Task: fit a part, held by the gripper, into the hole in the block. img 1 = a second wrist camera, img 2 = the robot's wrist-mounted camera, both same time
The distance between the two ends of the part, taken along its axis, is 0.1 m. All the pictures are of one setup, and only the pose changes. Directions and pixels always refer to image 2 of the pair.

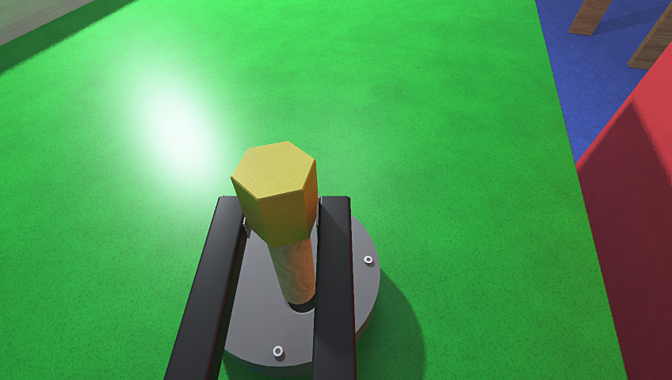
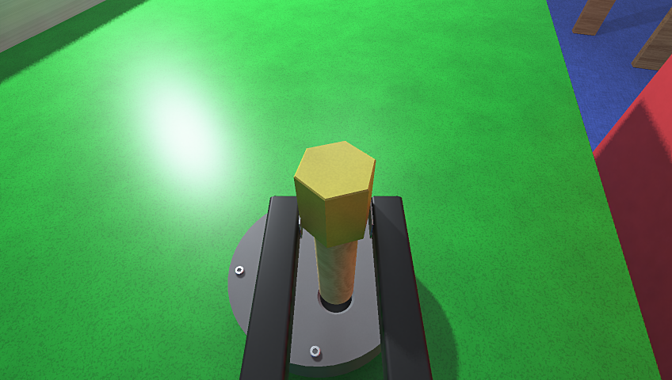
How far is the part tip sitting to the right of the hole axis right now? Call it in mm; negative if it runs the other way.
0.1
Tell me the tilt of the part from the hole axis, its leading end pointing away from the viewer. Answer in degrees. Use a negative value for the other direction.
0
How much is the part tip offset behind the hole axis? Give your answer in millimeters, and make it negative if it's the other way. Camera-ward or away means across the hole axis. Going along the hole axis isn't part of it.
-6.3
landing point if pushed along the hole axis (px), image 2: [336, 305]

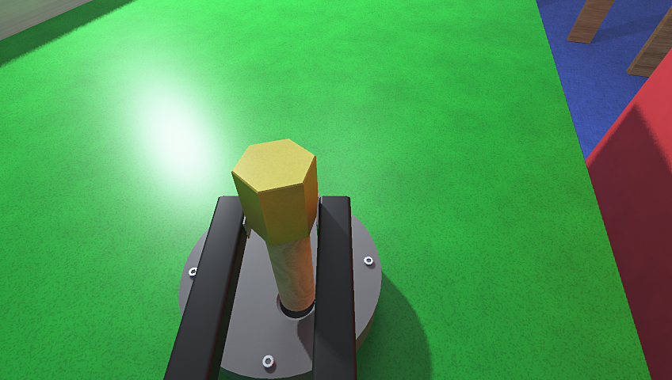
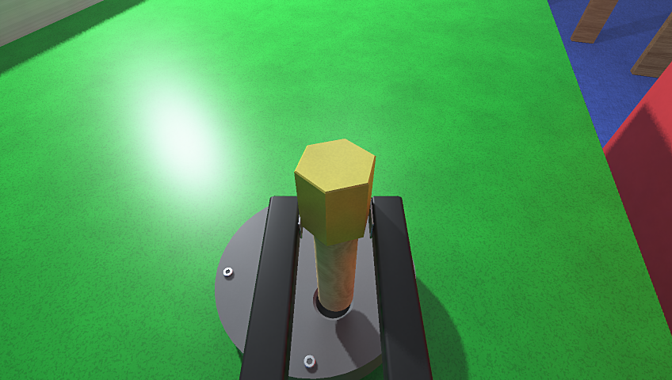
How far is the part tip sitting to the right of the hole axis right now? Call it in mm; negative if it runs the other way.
1.5
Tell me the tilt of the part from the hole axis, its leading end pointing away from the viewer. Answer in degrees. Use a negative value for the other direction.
-2
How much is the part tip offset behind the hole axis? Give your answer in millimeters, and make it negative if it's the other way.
-1.5
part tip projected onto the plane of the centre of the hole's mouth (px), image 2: [335, 301]

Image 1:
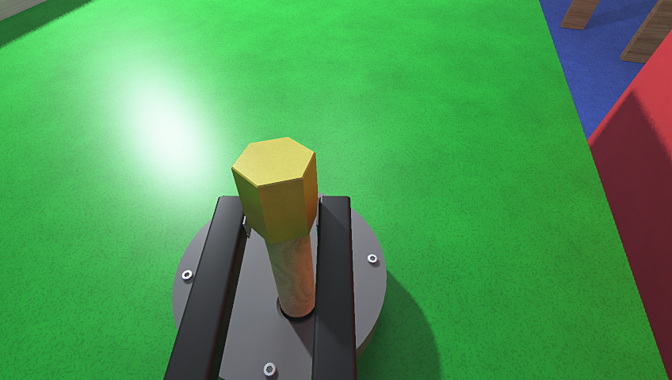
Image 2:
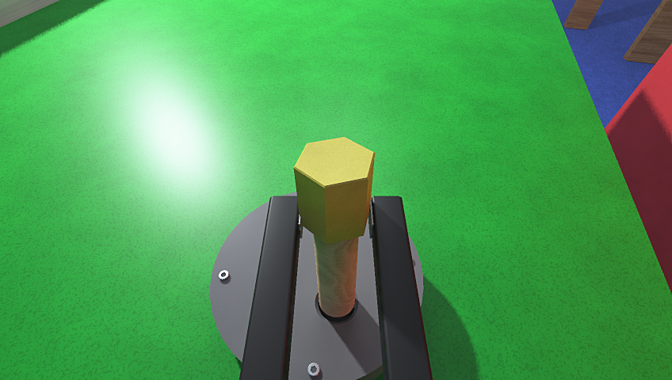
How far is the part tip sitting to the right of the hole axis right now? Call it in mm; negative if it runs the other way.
0.1
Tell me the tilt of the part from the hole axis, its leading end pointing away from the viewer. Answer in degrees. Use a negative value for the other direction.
-7
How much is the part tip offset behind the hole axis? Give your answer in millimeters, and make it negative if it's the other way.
0.5
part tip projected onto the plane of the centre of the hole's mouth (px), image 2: [336, 301]

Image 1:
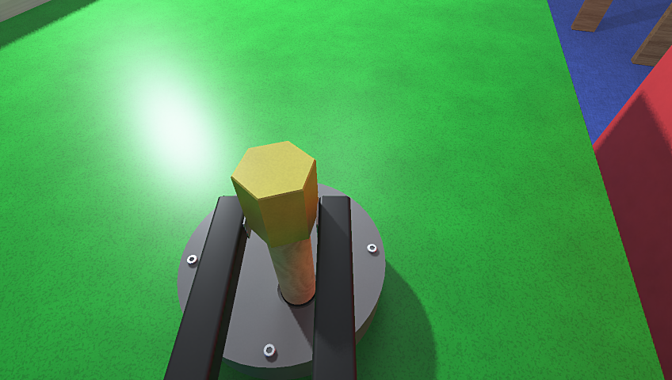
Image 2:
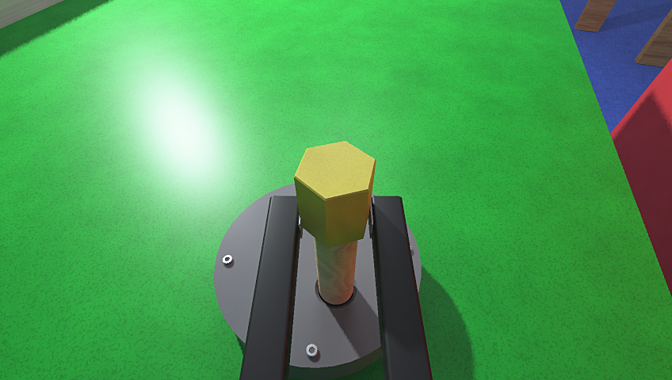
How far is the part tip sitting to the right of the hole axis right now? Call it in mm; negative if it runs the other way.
0.0
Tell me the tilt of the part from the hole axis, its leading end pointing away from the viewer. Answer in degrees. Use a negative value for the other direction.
0
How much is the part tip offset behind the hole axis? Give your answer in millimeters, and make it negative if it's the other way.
0.0
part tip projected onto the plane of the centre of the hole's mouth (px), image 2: [336, 287]
